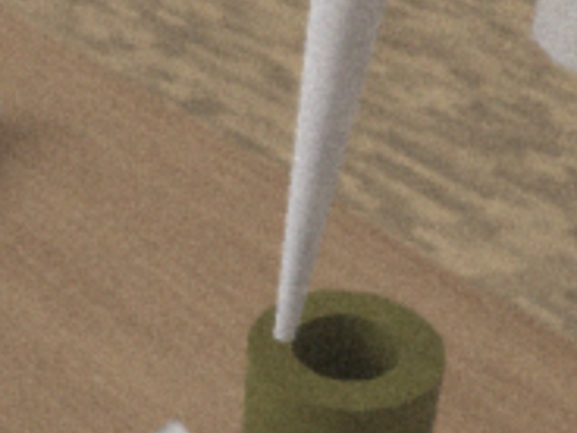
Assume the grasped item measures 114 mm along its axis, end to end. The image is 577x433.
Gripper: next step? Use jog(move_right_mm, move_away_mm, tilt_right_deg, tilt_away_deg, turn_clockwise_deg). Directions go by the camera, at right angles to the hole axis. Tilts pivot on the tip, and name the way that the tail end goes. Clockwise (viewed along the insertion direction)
jog(4.7, 1.0, -5, -5, 0)

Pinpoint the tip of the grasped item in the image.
(284, 335)

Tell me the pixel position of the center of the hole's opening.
(345, 346)

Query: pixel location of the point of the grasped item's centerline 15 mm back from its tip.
(318, 159)

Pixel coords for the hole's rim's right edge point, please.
(401, 352)

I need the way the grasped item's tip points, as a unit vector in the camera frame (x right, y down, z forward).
[-0.08, 0.83, 0.55]

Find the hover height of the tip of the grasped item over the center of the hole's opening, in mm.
1

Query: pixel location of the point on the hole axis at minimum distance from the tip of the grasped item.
(347, 333)

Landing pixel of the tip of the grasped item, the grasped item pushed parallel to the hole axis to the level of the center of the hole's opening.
(283, 348)
